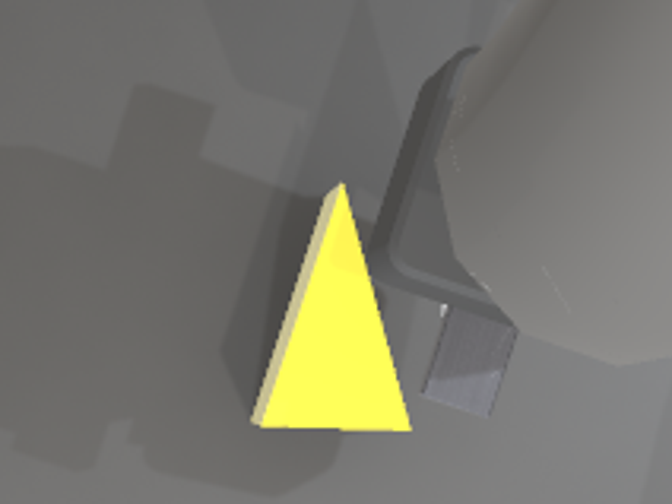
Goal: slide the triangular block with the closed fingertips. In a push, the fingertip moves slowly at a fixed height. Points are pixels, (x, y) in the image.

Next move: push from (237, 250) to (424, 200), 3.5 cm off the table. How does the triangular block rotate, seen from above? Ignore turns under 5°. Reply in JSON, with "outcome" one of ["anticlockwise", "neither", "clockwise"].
{"outcome": "clockwise"}
